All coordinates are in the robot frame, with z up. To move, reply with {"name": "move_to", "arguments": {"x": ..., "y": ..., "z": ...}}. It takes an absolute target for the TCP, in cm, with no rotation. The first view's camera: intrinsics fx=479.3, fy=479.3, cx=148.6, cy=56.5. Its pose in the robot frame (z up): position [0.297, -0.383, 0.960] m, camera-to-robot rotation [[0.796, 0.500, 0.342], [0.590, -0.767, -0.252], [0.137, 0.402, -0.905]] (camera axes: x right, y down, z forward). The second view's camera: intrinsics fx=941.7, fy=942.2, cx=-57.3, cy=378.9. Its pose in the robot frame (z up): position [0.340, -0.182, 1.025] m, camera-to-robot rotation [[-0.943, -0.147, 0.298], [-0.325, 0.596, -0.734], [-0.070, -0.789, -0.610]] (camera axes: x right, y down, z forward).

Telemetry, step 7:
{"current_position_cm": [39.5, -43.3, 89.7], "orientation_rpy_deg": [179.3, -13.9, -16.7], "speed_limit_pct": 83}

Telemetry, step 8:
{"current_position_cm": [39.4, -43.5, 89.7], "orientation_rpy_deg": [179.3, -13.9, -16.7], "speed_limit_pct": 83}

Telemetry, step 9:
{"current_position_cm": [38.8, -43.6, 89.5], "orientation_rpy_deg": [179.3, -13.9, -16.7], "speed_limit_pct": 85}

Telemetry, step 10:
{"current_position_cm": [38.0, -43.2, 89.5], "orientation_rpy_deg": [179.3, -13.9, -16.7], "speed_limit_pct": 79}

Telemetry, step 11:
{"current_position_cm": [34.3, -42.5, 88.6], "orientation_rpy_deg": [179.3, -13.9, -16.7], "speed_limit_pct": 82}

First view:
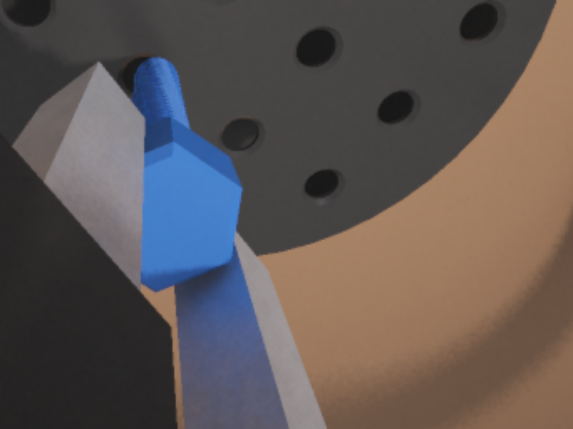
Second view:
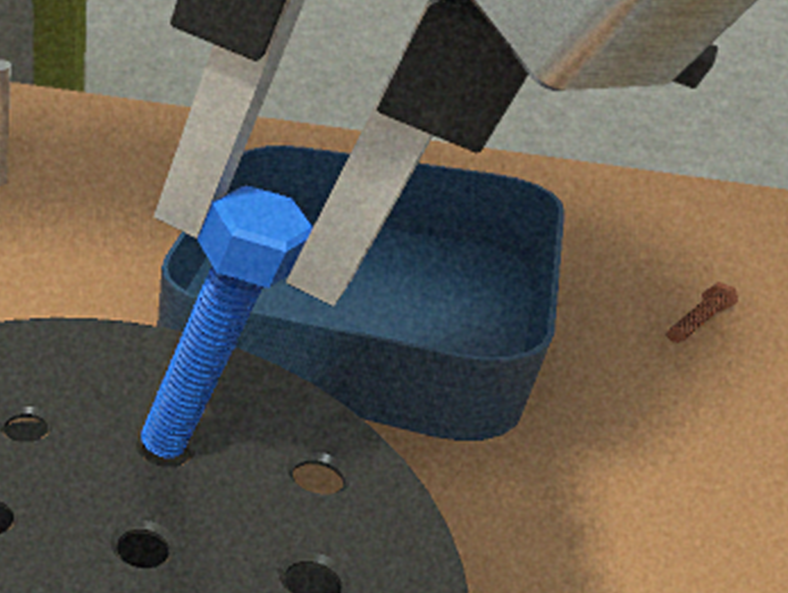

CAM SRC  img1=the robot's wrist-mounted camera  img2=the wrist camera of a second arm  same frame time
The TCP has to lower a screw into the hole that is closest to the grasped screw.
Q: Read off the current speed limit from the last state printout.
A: 82%
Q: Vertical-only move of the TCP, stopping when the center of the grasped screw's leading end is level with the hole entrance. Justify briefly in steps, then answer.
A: Now at [34.3, -42.5, 88.6]
Move by [0.0, 0.0, -0.7]
x: 34.3 + 0.0 = 34.3
y: -42.5 + 0.0 = -42.5
z: 88.6 - 0.7 = 87.9
So: {"name": "move_to", "arguments": {"x": 34.3, "y": -42.5, "z": 87.9}}
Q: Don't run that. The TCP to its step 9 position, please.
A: {"name": "move_to", "arguments": {"x": 38.8, "y": -43.6, "z": 89.5}}
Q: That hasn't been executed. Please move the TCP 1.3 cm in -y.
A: {"name": "move_to", "arguments": {"x": 34.3, "y": -43.8, "z": 88.6}}
